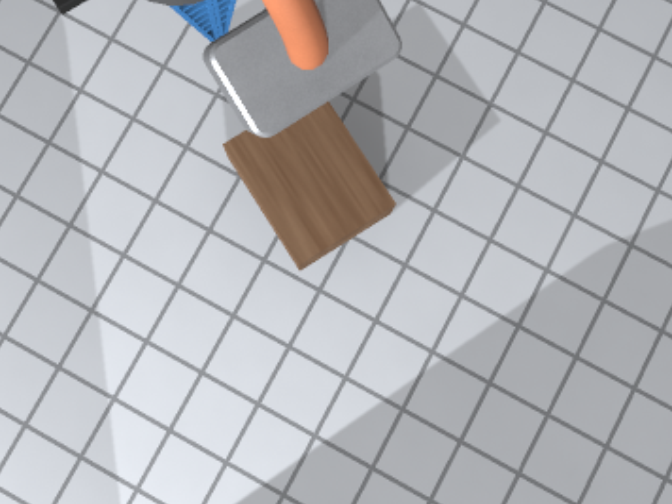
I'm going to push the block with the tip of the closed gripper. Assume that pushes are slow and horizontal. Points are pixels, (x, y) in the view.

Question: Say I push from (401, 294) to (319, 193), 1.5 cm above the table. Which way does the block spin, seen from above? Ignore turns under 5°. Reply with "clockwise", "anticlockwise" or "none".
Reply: none

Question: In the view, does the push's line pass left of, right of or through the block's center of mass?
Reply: Through it

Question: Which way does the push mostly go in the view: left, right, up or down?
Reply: up
